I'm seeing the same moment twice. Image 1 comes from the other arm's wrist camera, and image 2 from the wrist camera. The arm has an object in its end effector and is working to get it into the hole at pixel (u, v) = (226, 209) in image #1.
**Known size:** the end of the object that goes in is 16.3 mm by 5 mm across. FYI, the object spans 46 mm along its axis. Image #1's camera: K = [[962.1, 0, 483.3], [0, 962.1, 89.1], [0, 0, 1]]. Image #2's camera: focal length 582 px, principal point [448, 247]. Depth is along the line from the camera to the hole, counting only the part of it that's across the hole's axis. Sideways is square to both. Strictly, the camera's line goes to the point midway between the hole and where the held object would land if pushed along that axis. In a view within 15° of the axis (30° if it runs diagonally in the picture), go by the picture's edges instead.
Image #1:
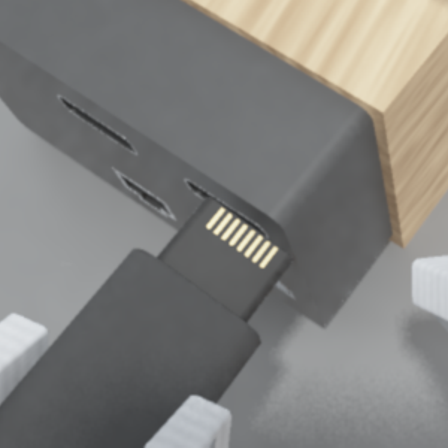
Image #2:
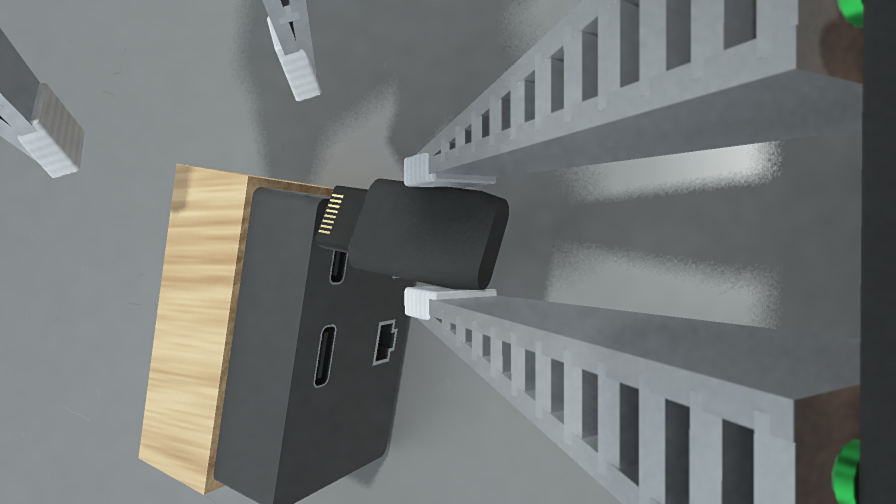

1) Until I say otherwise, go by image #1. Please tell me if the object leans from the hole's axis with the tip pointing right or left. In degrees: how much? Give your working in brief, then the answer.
Tip at [250, 229]
30 mm back along its center line: [113, 401]
If it were straight, that would be at [109, 398]
The difference has a component of 4.9 px right
At about 7.27 px/mm, that's 4.9 / 7.27 = 0.7 mm
Its back end leans asin(0.7 / 30) = 1° that way, so its tip points left
Answer: left, 1 degree
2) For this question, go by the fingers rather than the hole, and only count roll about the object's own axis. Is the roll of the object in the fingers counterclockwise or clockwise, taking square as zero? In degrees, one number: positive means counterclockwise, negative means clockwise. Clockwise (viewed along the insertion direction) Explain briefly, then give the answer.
Across its tip, its midline runs from [206, 197] to [293, 260]
Square in the fingers, that would run from [209, 204] to [293, 255]
So it's rolled about 21° clockwise
Answer: -21
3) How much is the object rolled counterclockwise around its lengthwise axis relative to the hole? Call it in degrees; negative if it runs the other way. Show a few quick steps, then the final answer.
Across its tip, its midline runs from [206, 197] to [293, 260]
Matched to the hole, that would run from [208, 203] to [293, 256]
So it's rolled about 19° clockwise
Answer: -19
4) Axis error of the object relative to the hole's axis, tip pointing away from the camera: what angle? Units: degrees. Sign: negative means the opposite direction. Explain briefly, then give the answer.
If it were straight, the object would be seen about 79° from end-on
It's seen about 78° from end-on
Its back end leans 79 - 78 = 1° towards the camera, so its tip points away from the camera
Answer: 1
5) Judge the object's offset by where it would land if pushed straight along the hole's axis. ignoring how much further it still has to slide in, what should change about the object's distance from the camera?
make it farther
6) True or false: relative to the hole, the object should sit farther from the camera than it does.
True
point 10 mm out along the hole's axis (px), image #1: [185, 257]
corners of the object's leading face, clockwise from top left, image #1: [207, 193], [295, 257], [291, 263], [206, 201]
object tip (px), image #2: [329, 216]
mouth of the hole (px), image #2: [340, 252]
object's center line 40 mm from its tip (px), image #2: [469, 239]
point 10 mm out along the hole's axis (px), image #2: [370, 259]
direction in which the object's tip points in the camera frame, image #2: [-0.87, -0.16, 0.47]
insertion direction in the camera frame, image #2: [-0.87, -0.18, 0.47]
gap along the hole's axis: 2.8 mm
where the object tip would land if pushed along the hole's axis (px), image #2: [321, 214]
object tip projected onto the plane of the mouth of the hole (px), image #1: [262, 215]
